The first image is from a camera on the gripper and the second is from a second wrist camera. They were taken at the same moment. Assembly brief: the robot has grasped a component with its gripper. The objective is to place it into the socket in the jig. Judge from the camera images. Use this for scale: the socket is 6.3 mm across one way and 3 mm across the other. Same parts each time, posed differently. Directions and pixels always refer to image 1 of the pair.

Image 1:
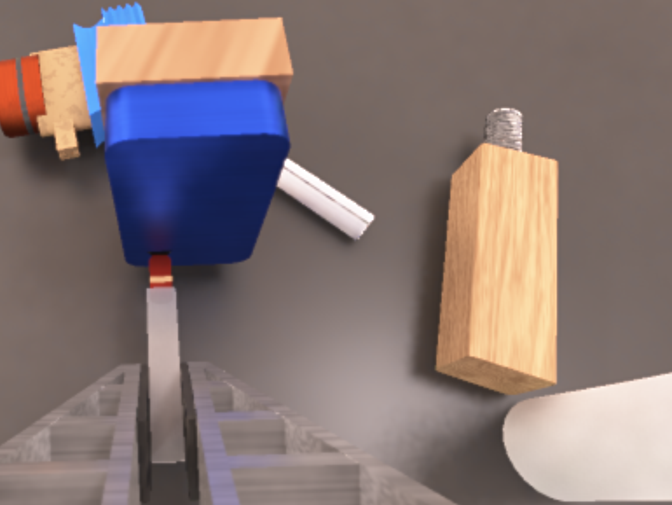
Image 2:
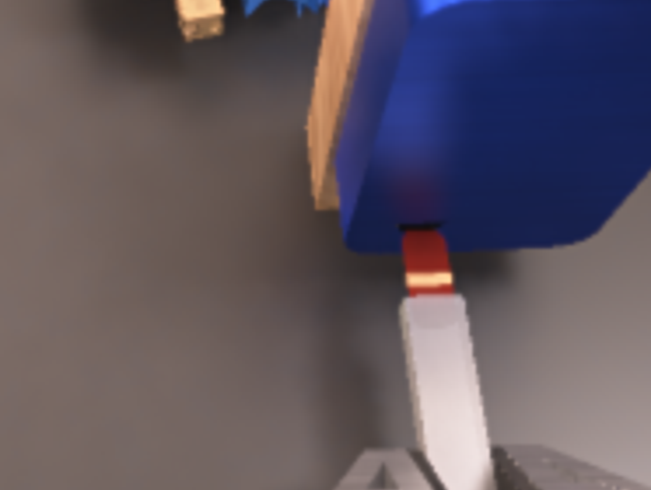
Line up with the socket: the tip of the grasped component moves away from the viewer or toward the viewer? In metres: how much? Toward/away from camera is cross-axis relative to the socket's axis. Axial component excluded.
0.0000 m
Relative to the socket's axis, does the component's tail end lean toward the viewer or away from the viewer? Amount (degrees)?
0°
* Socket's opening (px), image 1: (159, 253)

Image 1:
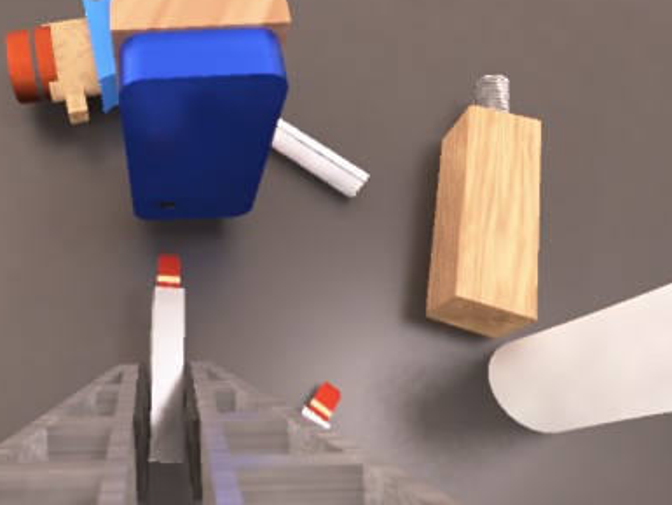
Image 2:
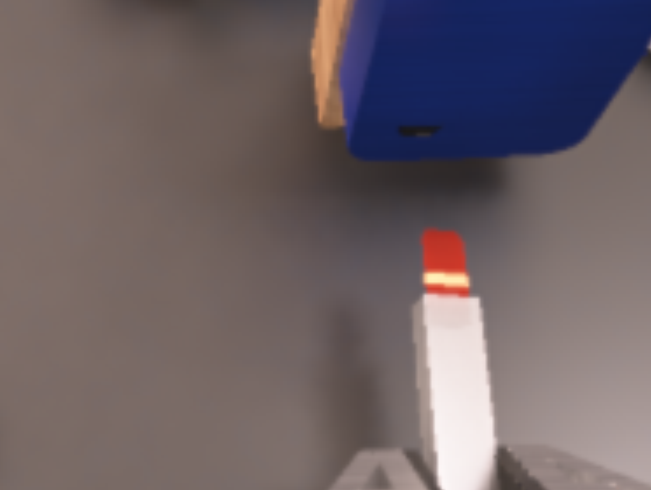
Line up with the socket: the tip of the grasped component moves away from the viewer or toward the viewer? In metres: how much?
0.0020 m away
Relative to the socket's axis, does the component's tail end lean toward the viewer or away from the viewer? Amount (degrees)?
0°
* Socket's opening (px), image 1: (166, 205)

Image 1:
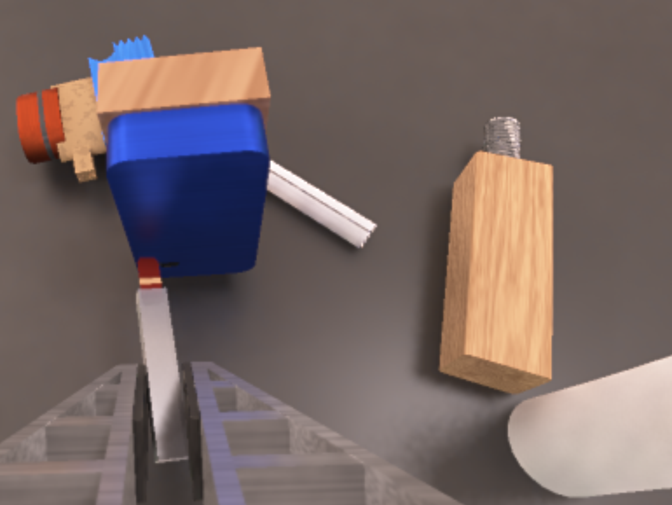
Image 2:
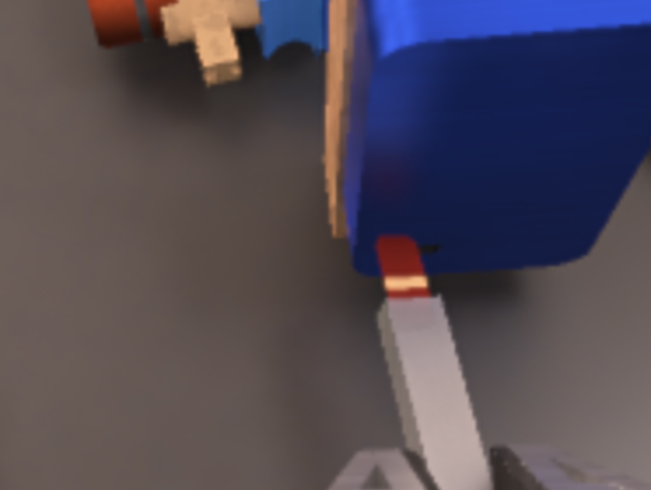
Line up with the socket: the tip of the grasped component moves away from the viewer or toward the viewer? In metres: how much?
0.0106 m away
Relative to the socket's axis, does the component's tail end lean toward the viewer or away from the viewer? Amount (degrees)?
1° toward
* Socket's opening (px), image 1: (169, 264)

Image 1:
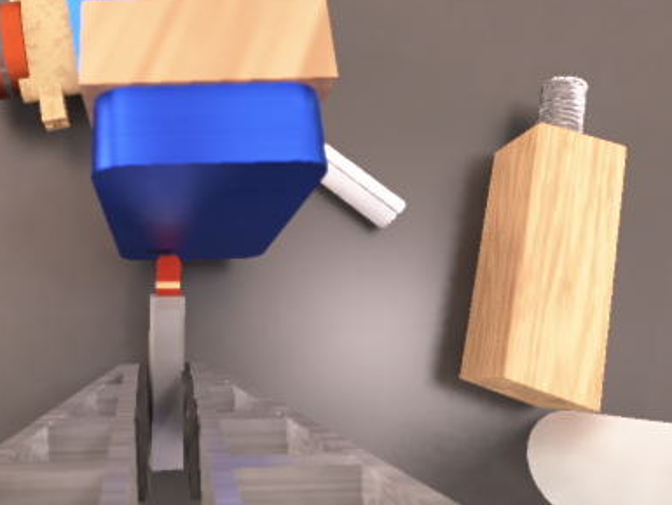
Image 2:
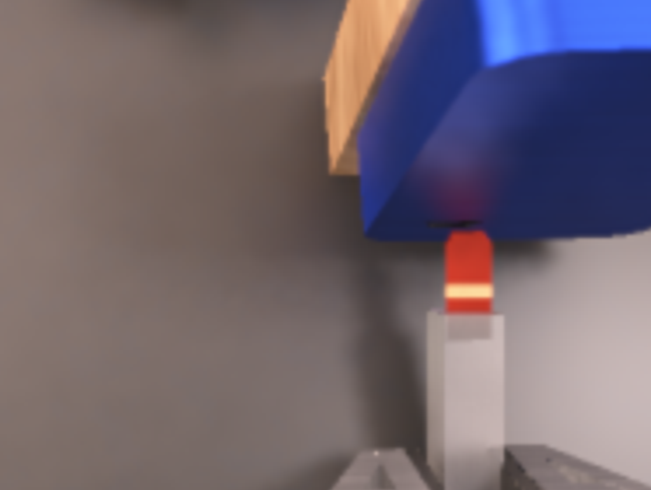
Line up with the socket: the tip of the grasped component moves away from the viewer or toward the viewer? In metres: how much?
0.0017 m toward
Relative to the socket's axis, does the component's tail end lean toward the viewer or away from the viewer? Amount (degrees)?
18° away
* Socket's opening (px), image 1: (159, 251)
